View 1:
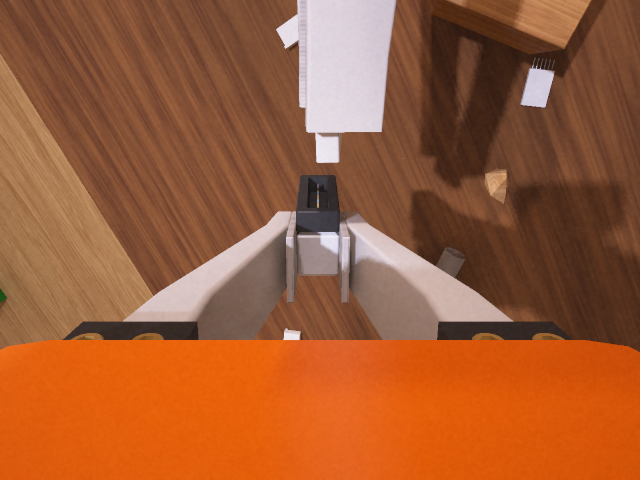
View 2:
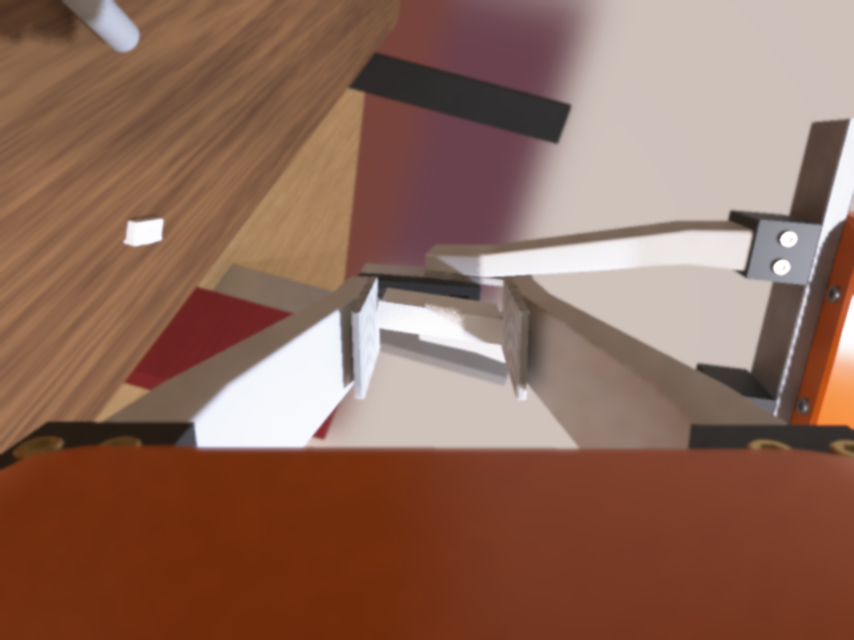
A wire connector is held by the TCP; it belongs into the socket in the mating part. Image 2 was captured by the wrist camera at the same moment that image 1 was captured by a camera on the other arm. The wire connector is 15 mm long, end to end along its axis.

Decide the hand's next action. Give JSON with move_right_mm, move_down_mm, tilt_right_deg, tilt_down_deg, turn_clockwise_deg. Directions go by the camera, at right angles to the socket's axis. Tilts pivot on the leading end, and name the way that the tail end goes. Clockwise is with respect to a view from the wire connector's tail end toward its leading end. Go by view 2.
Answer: {"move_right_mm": -7.4, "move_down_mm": 3.5, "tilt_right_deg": 0, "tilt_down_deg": -2, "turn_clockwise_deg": -4}
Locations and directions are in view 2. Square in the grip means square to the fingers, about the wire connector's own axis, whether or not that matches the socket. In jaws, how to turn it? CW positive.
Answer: -8.8°
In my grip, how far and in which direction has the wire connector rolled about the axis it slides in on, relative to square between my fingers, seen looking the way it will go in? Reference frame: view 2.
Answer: 8.8° clockwise
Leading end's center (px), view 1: (330, 149)
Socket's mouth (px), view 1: (317, 191)
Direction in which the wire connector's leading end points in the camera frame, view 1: [0.03, 0.91, 0.41]
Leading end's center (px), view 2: (440, 306)
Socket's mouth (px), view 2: (417, 303)
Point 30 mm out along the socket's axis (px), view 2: (413, 332)
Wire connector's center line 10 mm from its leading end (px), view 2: (440, 317)
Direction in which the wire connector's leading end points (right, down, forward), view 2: [0.03, -0.31, 0.95]
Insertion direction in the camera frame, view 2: [0.03, -0.28, 0.96]
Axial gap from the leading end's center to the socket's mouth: 16.4 mm
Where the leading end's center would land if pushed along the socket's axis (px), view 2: (440, 292)
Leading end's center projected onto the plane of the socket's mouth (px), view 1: (329, 198)
